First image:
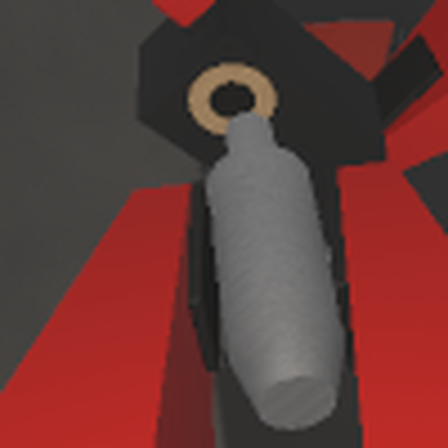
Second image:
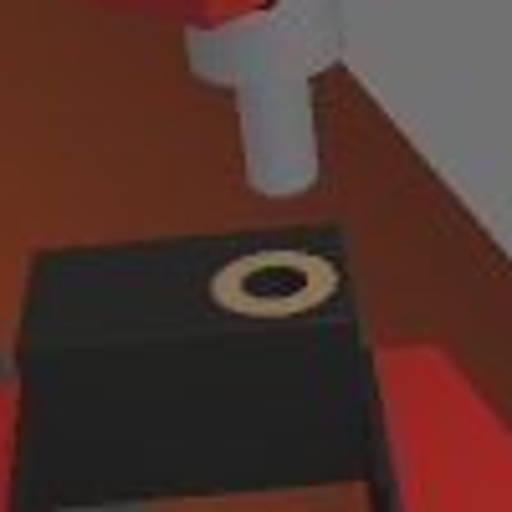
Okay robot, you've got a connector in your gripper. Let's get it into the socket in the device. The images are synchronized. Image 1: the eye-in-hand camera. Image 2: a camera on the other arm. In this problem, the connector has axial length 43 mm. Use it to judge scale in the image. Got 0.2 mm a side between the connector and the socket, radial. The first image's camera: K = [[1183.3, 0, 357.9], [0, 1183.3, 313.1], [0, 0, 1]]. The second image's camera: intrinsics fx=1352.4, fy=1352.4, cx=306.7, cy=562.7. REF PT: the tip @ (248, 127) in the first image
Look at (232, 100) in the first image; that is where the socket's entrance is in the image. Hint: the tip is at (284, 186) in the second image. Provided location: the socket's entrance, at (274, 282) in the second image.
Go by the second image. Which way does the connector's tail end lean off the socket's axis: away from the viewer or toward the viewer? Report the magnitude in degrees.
toward, 3°
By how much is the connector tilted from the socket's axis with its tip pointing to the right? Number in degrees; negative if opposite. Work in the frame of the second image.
2
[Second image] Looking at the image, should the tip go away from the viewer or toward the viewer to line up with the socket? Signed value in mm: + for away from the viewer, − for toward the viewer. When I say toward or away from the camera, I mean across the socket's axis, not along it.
3.9
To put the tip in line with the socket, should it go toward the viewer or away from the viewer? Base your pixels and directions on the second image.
away
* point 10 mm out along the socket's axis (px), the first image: (235, 150)
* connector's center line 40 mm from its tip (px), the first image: (292, 379)
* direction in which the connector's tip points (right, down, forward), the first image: [-0.17, -0.71, 0.68]
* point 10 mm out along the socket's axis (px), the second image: (263, 175)
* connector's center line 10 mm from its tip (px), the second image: (269, 64)
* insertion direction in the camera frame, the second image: [0.07, 0.75, 0.66]
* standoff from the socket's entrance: 10.7 mm
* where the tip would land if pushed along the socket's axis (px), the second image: (294, 303)
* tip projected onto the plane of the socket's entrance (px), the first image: (243, 74)
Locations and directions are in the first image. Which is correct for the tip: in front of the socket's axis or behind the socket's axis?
in front
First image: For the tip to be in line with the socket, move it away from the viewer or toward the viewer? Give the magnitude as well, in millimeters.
away, 3.8 mm
